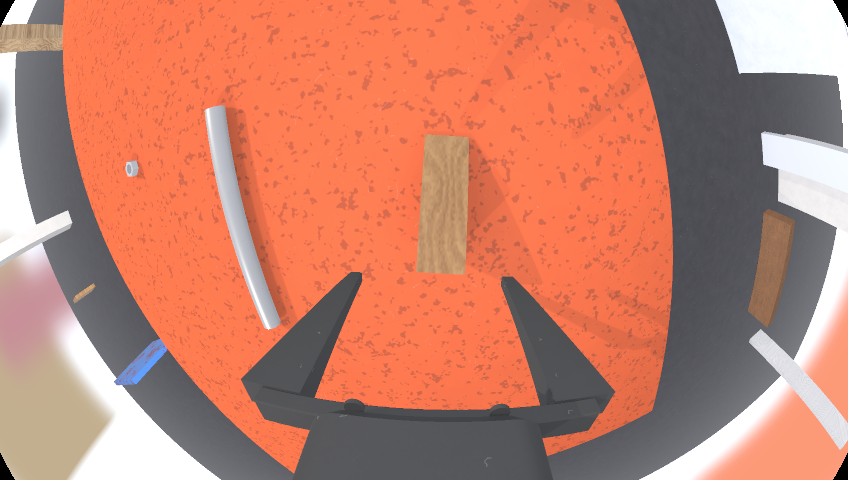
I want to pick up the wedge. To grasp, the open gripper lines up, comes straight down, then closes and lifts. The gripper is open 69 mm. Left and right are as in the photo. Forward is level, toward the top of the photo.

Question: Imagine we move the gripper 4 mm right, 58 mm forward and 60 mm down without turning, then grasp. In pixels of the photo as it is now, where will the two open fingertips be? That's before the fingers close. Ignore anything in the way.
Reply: [385, 148] and [494, 151]

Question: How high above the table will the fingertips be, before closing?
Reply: 17 mm

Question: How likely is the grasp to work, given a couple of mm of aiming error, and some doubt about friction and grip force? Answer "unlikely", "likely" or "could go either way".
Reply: unlikely
